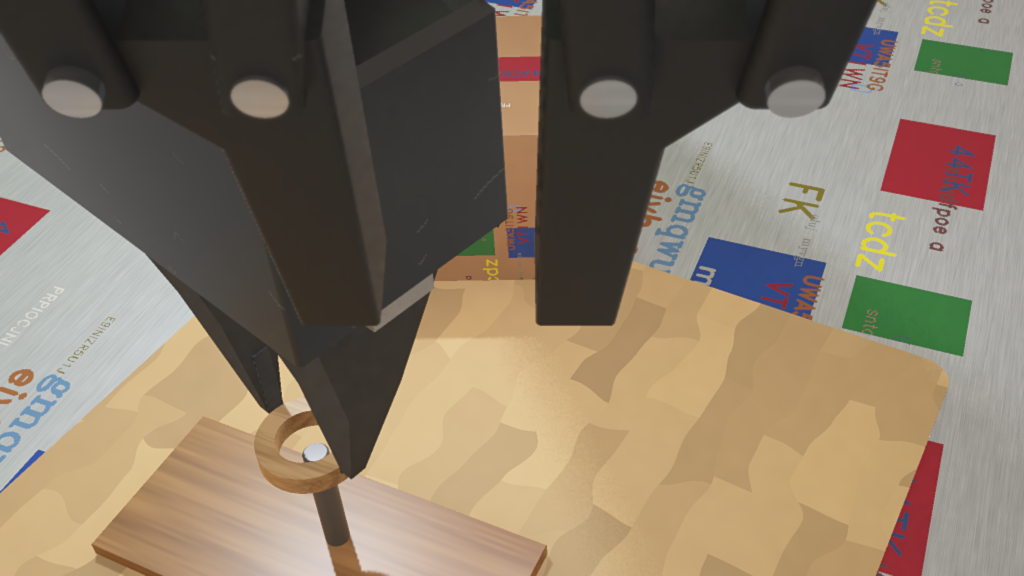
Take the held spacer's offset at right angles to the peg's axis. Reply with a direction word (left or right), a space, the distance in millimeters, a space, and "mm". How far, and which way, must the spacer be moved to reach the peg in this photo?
right 0.6 mm

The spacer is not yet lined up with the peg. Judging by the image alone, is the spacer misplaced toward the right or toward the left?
Toward the left
